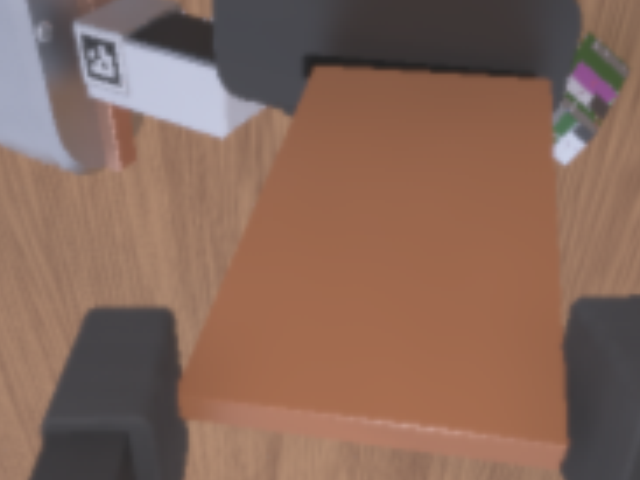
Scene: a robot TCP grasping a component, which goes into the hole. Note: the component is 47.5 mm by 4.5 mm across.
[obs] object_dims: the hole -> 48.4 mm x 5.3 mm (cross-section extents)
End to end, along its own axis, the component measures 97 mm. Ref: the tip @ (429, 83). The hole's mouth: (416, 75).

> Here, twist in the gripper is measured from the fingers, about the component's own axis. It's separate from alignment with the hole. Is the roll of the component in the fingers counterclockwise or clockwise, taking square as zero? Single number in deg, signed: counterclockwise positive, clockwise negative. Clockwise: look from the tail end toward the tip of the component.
1
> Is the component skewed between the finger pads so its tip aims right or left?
right
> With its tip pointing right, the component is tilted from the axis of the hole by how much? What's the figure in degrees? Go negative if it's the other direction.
2
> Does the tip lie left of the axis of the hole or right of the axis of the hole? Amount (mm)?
right, 3 mm
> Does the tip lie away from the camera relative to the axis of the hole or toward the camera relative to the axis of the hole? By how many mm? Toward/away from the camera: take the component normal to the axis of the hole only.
toward, 1 mm
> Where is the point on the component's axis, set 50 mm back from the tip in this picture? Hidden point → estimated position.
(403, 218)
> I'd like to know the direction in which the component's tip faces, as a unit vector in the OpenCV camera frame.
[0.20, -0.71, 0.67]
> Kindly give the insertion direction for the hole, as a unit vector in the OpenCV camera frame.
[0.17, -0.71, 0.68]
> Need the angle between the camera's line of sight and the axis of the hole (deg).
24°
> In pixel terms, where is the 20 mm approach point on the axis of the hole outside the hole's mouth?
(409, 121)
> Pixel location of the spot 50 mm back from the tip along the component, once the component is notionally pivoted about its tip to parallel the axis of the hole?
(411, 219)
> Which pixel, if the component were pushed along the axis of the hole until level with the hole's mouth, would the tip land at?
(430, 73)
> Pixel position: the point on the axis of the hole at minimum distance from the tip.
(415, 85)
